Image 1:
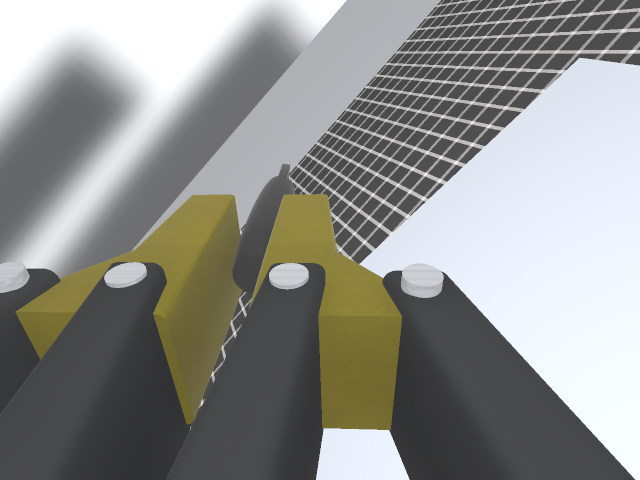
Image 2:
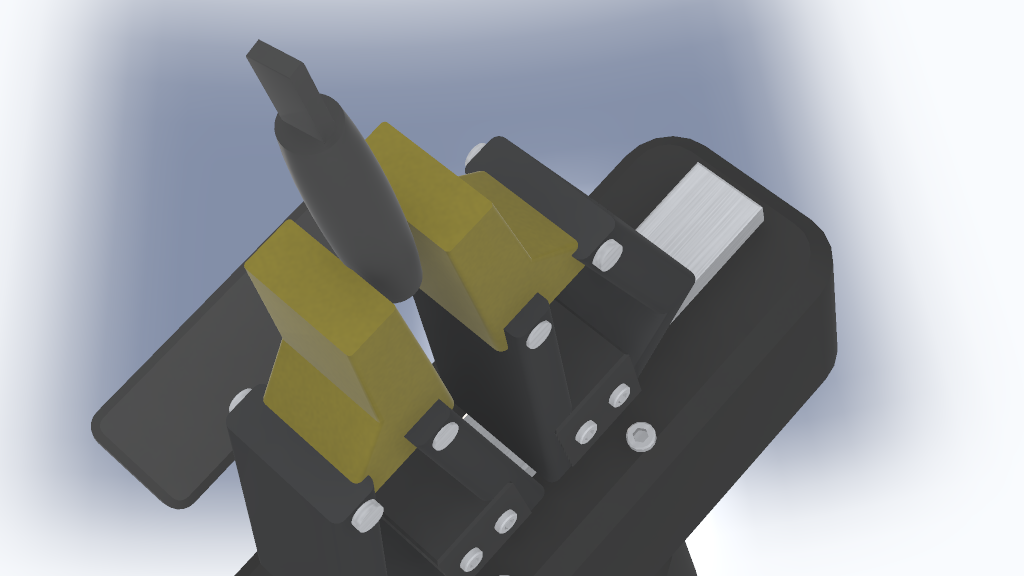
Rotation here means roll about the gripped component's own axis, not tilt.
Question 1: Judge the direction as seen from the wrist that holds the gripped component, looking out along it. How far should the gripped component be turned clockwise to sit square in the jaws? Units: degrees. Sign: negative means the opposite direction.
-9
